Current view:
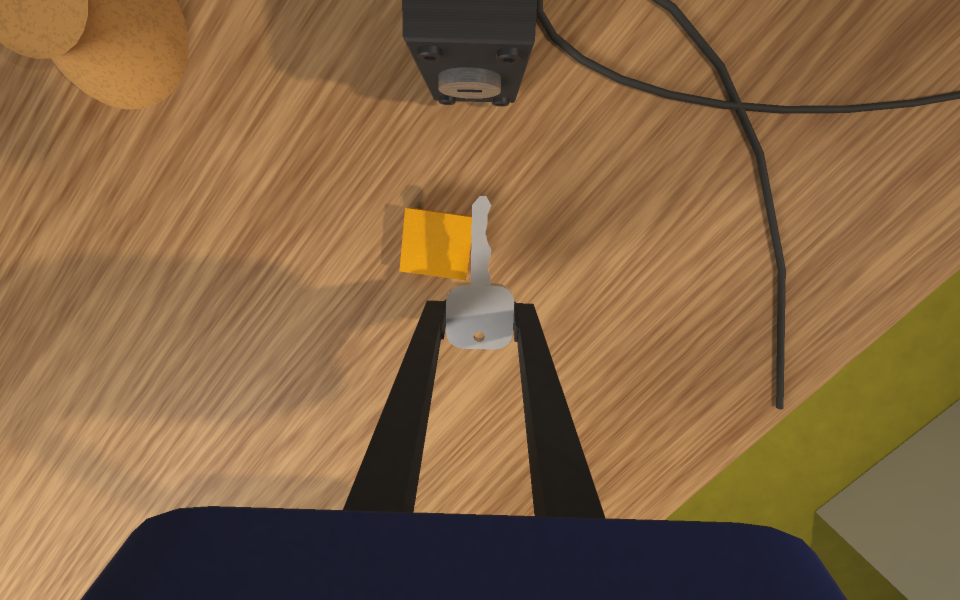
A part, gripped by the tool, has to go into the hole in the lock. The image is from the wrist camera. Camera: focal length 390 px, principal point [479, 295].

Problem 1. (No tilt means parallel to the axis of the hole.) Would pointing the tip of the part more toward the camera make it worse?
Yes
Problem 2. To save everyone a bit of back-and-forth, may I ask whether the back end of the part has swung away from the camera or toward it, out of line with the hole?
Away
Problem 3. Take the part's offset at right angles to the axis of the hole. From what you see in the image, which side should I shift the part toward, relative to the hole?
The left
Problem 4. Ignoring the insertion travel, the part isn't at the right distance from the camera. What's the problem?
It's too far from the camera.
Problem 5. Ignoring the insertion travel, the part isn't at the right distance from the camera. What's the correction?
Bring it closer to the camera.
